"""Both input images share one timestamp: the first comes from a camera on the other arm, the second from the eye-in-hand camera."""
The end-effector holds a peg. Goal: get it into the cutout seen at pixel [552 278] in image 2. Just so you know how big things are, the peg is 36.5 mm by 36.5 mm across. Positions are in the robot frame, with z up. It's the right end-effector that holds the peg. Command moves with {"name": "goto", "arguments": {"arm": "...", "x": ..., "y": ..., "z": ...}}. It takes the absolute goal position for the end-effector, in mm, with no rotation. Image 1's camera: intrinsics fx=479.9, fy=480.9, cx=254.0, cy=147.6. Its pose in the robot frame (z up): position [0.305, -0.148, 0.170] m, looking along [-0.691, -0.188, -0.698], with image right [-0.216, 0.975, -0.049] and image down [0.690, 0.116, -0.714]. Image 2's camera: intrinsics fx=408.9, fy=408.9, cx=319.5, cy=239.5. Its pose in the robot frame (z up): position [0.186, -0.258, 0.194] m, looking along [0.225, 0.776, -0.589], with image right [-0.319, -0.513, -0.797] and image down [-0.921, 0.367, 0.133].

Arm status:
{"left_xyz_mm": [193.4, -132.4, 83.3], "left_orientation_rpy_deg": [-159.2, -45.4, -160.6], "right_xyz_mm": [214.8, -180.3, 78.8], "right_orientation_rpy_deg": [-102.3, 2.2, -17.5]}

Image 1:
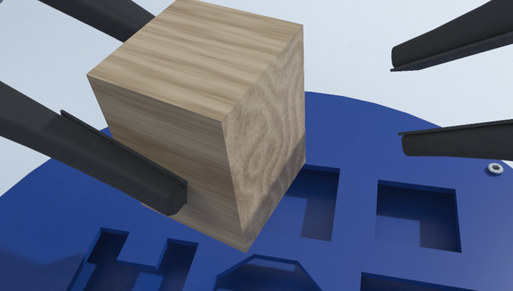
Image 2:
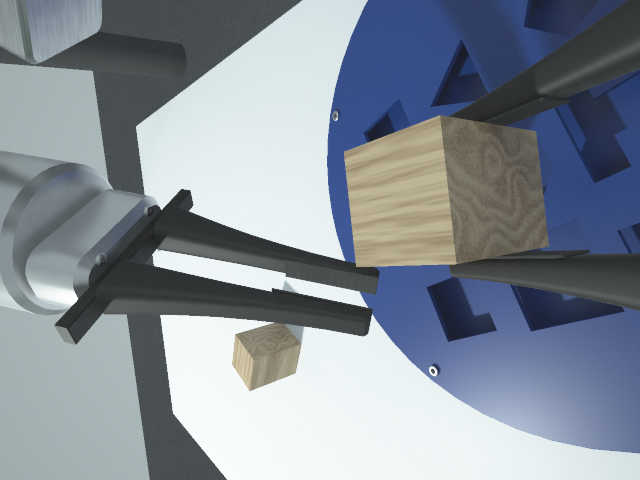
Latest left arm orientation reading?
[-159.2, -45.4, -160.6]
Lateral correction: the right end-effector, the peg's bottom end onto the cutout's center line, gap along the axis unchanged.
{"name": "goto", "arguments": {"arm": "right", "x": 180.4, "y": -166.3, "z": 78.8}}
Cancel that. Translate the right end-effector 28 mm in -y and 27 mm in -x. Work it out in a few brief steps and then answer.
Now at [214.8, -180.3, 78.8]
Move by [-27.0, -28.0, 0.0]
x: 214.8 - 27.0 = 187.8
y: -180.3 - 28.0 = -208.3
z: 78.8 + 0.0 = 78.8
Answer: {"name": "goto", "arguments": {"arm": "right", "x": 187.8, "y": -208.3, "z": 78.8}}
